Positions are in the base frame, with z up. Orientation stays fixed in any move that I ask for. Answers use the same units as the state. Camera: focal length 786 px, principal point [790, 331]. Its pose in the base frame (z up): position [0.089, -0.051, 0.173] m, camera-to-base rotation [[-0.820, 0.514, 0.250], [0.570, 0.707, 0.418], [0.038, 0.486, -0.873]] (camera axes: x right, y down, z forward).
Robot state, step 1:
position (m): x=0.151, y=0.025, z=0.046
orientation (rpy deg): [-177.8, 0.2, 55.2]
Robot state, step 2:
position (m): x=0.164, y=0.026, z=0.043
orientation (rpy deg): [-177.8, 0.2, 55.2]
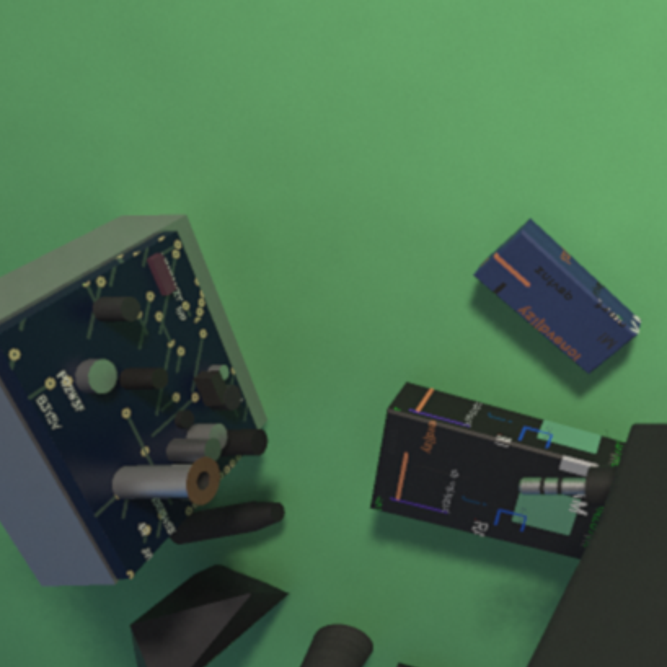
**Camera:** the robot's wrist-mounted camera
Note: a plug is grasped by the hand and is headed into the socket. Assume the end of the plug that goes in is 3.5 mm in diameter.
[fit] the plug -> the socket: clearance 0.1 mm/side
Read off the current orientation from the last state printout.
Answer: [-177.8, 0.2, 55.2]
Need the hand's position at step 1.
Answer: x=0.151, y=0.025, z=0.046
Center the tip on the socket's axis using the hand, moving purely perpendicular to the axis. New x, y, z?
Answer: x=0.162, y=0.023, z=0.044
